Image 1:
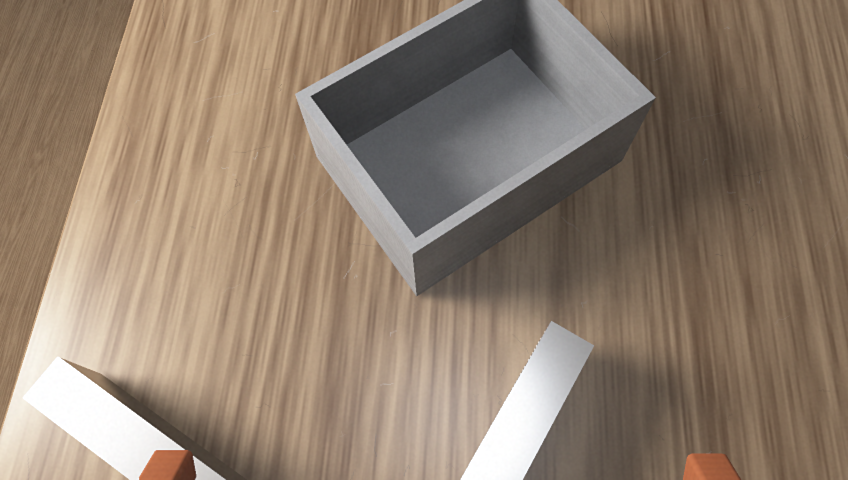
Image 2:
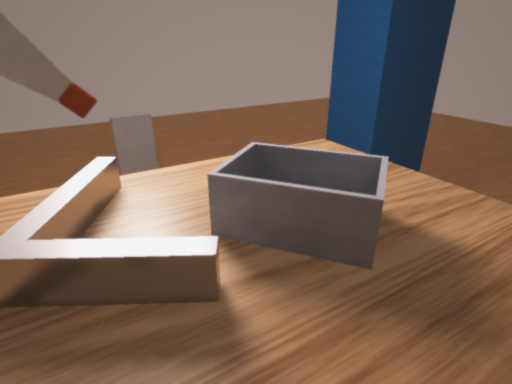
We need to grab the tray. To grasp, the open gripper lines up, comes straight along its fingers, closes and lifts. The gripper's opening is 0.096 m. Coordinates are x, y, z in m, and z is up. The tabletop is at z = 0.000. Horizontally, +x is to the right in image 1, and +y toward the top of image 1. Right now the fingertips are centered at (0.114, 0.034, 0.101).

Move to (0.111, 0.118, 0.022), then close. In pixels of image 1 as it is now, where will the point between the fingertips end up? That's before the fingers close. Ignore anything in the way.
(426, 233)

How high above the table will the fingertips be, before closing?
0.022 m

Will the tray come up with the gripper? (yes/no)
no
